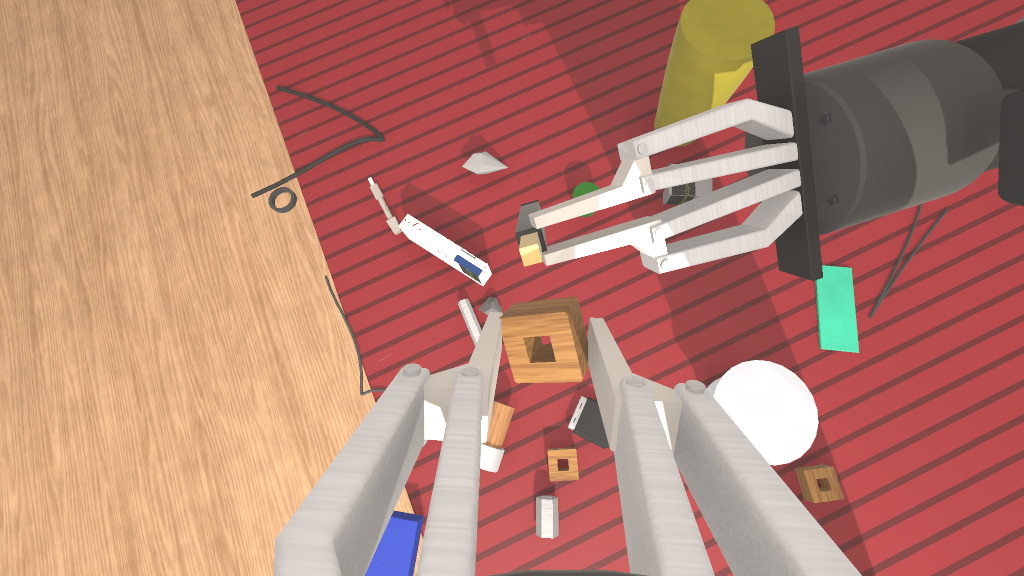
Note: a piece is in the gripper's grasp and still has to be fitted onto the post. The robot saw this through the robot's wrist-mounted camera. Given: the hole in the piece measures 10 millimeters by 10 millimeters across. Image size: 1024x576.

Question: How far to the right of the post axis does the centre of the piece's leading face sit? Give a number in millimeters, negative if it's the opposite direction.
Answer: 6.7
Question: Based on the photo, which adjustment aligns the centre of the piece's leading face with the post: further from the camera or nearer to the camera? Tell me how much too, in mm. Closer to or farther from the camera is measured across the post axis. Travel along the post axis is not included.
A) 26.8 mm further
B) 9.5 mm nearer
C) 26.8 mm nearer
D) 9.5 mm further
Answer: C
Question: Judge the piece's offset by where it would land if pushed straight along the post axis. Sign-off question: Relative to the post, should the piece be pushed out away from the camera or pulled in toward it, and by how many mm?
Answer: In toward the camera, 26.8 mm
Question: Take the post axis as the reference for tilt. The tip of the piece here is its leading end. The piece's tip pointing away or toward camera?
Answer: toward
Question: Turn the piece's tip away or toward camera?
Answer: away
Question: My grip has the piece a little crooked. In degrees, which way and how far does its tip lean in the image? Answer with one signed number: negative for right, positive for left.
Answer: -20°
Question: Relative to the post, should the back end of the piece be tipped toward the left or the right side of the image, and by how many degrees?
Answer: Toward the right side, 20 degrees
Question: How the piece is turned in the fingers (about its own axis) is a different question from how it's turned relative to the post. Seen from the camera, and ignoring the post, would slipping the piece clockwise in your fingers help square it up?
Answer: Yes
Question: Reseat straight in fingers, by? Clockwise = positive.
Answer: +18°
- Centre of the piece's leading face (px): (551, 331)
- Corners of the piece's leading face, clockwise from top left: (512, 303), (577, 295), (592, 361), (528, 363)
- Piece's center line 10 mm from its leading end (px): (543, 343)
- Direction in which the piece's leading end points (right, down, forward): [0.38, -0.32, 0.87]
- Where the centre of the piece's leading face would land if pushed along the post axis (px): (550, 318)
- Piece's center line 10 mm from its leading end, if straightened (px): (553, 343)
